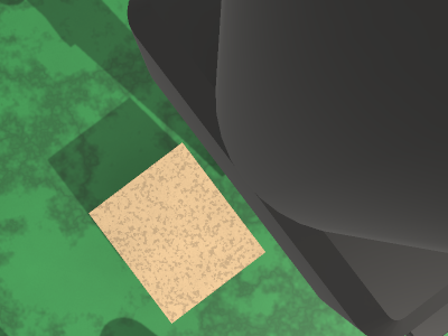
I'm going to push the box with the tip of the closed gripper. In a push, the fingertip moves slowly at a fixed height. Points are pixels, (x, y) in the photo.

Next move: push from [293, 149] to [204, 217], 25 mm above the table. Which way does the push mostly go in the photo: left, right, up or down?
left

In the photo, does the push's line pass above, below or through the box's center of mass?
Through it

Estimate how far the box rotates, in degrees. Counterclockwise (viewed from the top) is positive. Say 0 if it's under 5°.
0
